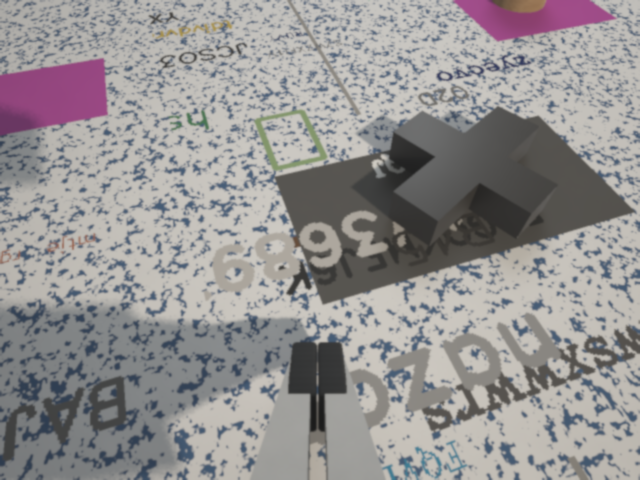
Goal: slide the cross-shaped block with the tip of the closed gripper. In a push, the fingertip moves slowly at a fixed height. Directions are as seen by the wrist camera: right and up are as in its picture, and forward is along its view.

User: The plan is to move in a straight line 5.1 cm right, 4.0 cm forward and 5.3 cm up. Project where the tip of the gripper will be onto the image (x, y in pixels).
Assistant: (443, 198)

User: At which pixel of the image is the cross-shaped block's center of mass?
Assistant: (466, 170)

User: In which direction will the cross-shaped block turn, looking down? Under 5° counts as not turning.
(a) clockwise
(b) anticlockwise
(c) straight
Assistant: c

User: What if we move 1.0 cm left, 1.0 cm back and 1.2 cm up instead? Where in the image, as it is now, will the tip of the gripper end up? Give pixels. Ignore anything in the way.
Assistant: (282, 324)

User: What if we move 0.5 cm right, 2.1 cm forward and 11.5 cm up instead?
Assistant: (330, 20)
